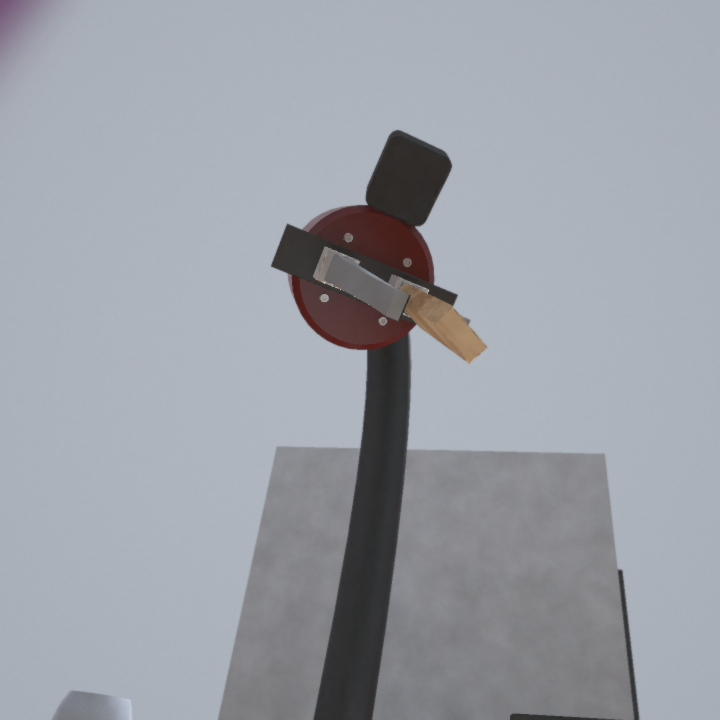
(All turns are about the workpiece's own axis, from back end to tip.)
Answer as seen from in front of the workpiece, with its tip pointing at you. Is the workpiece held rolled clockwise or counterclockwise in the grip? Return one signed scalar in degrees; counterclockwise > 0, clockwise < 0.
-25
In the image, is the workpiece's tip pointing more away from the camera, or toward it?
toward
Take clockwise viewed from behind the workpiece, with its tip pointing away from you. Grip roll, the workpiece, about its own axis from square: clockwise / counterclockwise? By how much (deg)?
25° counterclockwise
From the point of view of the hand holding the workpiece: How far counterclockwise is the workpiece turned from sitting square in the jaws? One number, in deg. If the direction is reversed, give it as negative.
25
